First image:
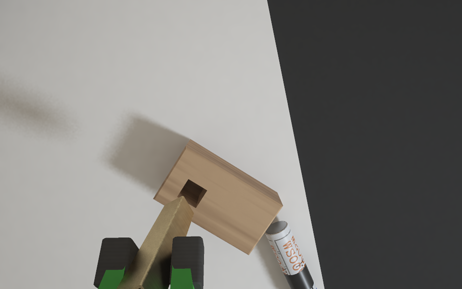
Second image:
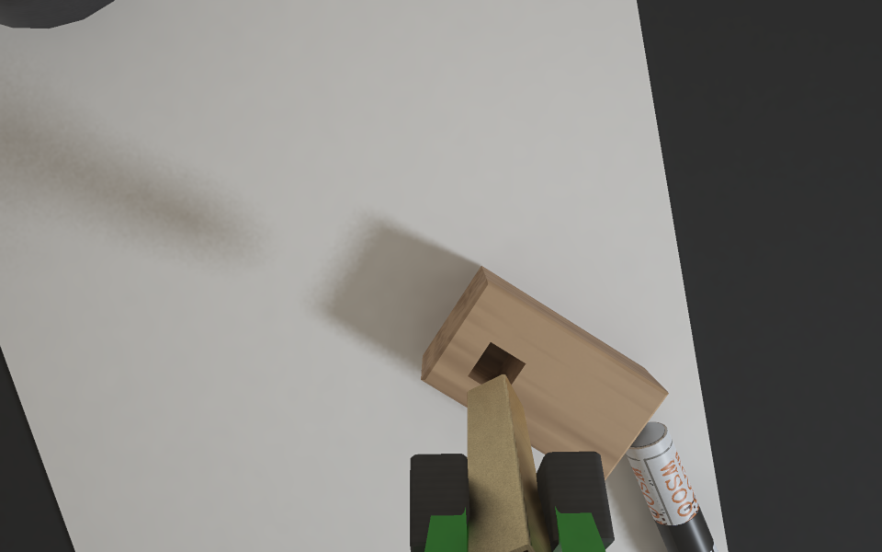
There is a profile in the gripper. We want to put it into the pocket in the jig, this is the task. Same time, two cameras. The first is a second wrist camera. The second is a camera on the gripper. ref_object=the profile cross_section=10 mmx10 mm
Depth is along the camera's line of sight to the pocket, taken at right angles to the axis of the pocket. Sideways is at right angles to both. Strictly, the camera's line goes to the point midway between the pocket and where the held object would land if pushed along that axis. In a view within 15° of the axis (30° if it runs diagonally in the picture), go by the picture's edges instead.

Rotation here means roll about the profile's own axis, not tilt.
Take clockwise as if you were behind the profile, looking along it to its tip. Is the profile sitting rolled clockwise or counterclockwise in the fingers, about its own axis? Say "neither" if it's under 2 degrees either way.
Counterclockwise
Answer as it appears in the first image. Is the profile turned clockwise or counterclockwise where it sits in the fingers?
Counterclockwise
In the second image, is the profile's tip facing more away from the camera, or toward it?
Away
